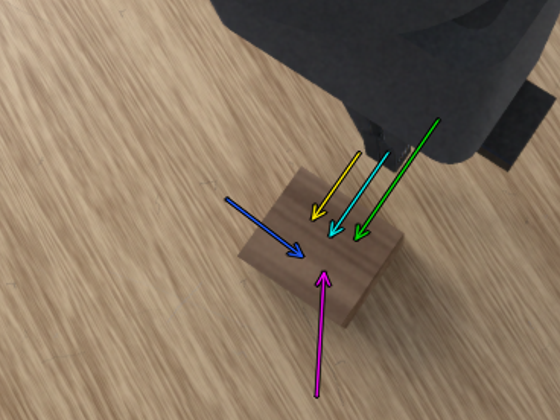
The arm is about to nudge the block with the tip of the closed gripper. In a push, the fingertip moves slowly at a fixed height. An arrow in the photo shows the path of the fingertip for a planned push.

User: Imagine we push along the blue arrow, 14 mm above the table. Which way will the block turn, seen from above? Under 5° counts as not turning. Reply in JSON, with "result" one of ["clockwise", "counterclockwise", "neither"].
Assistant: {"result": "counterclockwise"}
